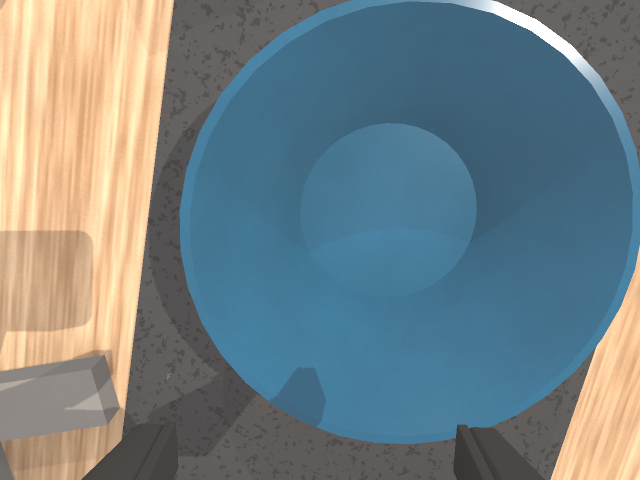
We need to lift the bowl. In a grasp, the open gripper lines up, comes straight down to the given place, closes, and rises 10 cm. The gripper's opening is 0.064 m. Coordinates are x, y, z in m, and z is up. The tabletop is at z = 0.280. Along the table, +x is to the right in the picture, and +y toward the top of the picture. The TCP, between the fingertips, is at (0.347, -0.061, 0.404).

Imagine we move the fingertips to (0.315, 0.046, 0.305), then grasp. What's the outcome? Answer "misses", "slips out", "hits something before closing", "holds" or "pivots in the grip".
hits something before closing
